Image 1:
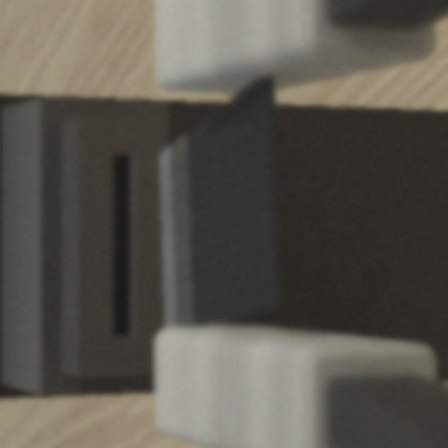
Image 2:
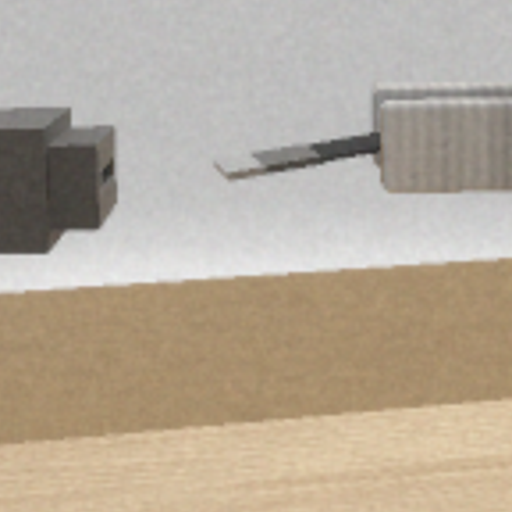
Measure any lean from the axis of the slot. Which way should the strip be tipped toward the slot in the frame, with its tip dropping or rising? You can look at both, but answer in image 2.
rising

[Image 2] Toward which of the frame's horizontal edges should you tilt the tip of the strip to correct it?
Toward the top edge

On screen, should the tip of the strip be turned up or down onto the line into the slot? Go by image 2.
up

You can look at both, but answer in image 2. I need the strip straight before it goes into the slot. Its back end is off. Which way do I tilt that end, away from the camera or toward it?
Toward the camera.
